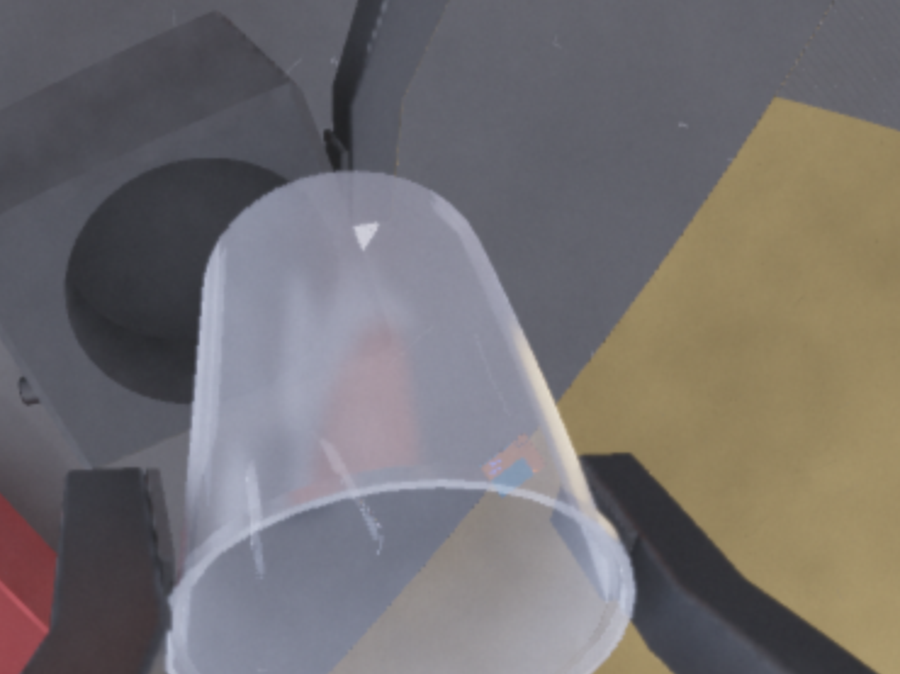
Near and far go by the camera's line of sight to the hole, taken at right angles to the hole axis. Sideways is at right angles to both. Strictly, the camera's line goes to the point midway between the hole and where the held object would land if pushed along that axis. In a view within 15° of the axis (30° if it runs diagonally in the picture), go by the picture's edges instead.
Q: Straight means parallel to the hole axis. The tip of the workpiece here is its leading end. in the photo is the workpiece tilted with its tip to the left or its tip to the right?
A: right
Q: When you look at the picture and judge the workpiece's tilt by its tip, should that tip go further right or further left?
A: The tip should go further left.
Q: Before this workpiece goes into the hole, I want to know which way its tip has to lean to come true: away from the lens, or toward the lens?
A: Away from the lens
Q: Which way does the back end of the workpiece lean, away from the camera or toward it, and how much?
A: Away from the camera, 4 degrees.
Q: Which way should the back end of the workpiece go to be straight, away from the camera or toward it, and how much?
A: Toward the camera, 4 degrees.
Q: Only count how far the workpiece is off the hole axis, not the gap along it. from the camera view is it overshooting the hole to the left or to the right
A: to the right
